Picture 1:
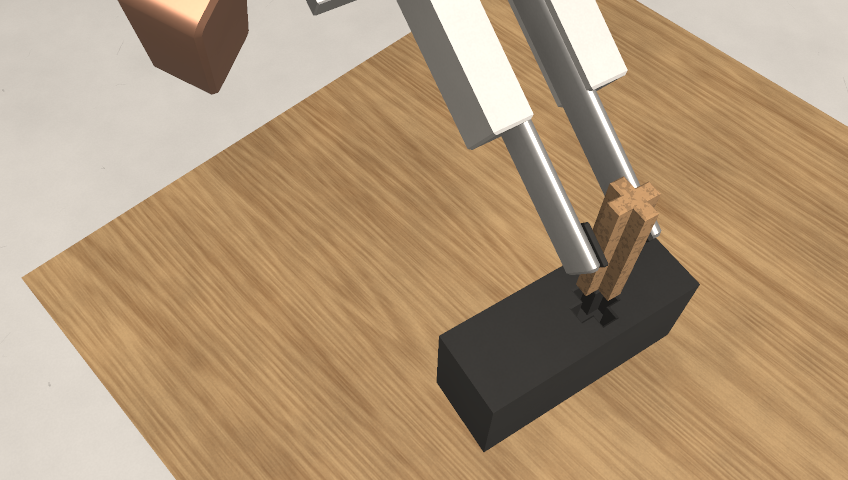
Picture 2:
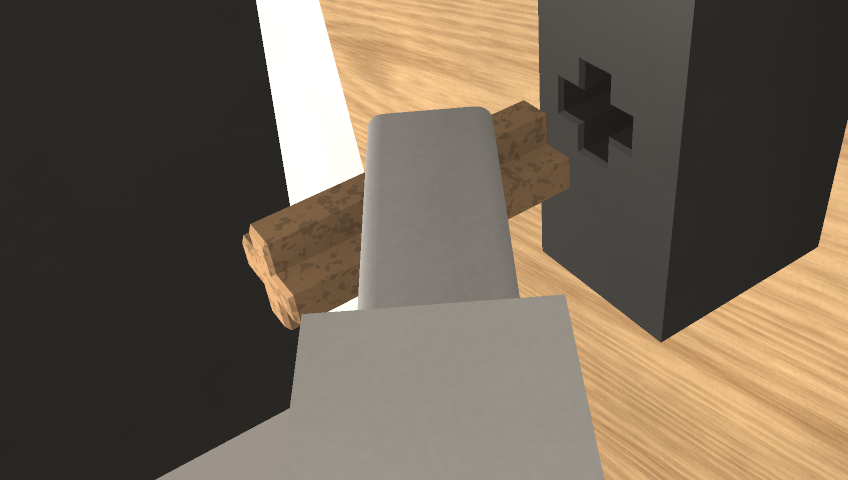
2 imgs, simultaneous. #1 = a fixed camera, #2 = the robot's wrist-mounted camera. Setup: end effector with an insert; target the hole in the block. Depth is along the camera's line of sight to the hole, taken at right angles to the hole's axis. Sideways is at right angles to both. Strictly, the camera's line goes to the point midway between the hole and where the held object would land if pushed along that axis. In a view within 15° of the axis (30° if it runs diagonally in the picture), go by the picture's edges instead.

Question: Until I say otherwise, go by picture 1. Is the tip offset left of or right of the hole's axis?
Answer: left

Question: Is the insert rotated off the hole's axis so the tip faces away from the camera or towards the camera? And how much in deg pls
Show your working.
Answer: If it were straight, the insert would be seen about 33° from end-on
It's seen about 34° from end-on
Its tail end leans 34 - 33 = 1° away from the camera, so its tip points towards the camera
Answer: towards, 1°

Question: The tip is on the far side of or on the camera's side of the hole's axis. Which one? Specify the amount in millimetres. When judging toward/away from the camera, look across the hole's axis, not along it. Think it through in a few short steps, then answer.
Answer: Picture 1: tip at (598, 281), hole at (594, 303)
Picture 2: tip at (539, 149), hole at (593, 114)
Let g be the gap along the axis, d the offset away from picture 1's camera, and s the offset to the right in picture 1
s ≈ -1.9 mm
In picture 1 it looks 8.0 mm out along the axis: 0.52 g + 0.85 d + 0.01 s = 8.0
In picture 2 it looks 10.1 mm out along the axis: 0.82 g + 0.07 d + 0.57 s = 10.1
Solving: g = 13.5 mm, d = 1.2 mm
Answer: far side, 1.2 mm
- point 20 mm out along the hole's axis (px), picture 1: (606, 276)
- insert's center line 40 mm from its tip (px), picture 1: (626, 215)
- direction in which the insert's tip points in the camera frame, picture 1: [-0.03, 0.56, 0.83]
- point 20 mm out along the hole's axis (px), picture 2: (499, 157)
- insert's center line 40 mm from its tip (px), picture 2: (325, 252)
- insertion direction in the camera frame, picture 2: [0.83, -0.40, 0.38]
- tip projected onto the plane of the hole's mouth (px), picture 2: (602, 119)
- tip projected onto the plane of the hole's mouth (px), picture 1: (591, 299)

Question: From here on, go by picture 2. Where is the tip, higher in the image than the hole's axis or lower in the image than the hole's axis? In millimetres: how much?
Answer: lower, 1.4 mm

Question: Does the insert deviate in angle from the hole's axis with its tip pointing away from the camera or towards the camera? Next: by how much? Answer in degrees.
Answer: towards, 1°

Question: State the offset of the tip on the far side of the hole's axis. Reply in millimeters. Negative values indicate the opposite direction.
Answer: -1.7

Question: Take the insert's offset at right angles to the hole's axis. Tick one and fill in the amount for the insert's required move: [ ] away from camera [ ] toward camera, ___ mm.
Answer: Away from camera, 1.7 mm
